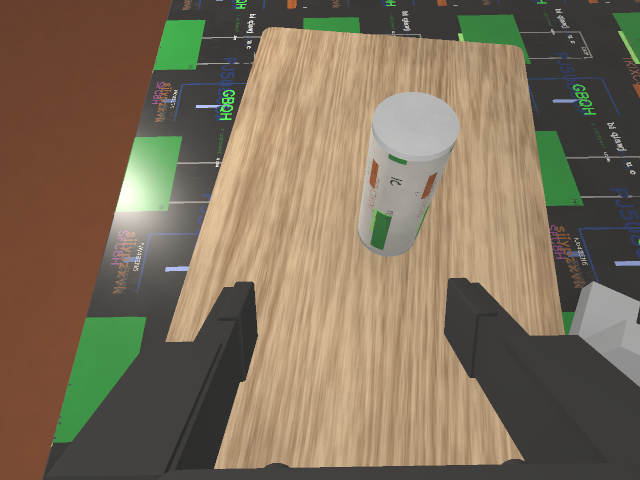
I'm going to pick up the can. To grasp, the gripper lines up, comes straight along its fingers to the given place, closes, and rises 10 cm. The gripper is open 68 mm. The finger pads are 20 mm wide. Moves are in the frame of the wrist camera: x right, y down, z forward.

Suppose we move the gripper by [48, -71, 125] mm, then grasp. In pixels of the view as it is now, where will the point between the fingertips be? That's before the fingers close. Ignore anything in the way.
[408, 170]

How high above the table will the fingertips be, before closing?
103 mm

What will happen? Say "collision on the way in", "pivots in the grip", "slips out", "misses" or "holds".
holds
